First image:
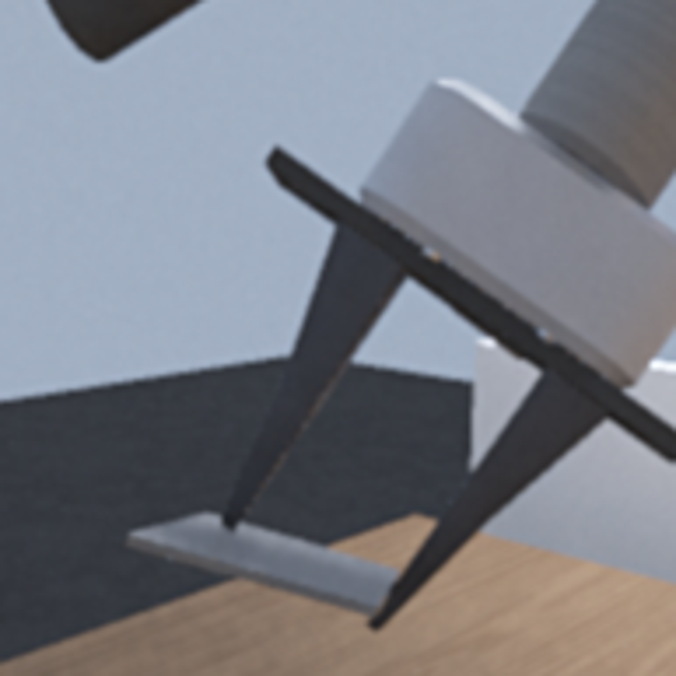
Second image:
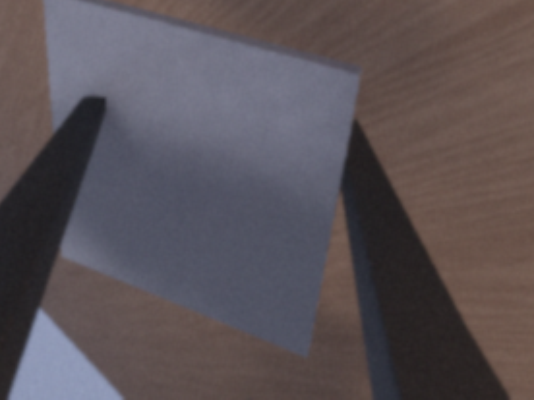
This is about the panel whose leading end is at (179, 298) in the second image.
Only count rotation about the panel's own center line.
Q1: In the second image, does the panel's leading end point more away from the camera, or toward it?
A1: Away
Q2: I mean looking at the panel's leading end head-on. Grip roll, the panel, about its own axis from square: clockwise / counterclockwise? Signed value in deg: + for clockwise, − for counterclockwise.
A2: -19
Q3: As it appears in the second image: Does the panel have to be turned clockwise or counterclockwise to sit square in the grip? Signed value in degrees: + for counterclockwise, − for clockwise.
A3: 19
